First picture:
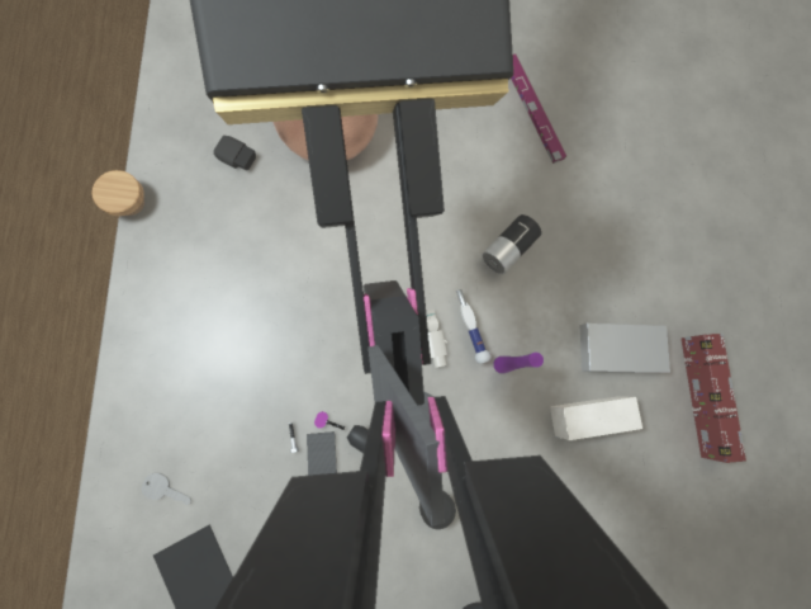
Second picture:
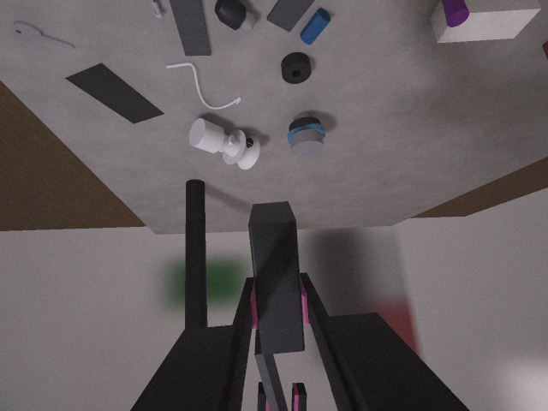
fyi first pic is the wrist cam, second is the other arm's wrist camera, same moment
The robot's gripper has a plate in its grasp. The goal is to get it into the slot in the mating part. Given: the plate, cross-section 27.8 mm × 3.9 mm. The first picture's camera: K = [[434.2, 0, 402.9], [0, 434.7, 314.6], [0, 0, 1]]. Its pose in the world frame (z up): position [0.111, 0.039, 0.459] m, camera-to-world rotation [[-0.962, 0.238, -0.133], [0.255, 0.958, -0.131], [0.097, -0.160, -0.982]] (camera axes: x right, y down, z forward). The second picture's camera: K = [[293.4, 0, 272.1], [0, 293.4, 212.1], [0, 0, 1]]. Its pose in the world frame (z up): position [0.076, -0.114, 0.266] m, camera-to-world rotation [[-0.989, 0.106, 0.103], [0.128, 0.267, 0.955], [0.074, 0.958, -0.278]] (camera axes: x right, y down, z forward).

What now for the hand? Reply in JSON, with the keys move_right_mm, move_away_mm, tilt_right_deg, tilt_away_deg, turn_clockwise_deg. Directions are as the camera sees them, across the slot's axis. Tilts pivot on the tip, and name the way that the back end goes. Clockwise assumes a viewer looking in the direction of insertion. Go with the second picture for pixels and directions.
{"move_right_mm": 10.9, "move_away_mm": -1.6, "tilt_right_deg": -8, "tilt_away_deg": 0, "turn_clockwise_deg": 0}
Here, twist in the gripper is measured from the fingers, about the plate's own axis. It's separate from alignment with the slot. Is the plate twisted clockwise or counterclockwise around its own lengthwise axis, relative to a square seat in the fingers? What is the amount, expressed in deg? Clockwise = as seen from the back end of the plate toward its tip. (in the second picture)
0°
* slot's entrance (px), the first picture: (400,364)
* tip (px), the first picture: (376,377)
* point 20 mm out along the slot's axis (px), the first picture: (409,387)
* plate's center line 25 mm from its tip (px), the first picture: (393,409)
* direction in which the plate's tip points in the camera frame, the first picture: [-0.30, -0.32, 0.90]
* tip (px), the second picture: (259,334)
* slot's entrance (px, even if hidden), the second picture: (280,323)
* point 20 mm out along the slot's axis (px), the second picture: (283,359)
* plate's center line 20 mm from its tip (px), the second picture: (268,367)
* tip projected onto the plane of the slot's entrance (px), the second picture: (258,323)
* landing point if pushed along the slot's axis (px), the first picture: (374,370)
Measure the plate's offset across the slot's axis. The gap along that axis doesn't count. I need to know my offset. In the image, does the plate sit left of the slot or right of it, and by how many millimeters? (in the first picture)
Left of it, 11.0 mm
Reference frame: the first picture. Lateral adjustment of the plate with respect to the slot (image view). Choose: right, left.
Right
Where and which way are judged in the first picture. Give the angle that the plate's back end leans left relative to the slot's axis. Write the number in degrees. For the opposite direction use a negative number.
-8
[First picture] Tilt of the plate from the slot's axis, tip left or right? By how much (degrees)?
8° left
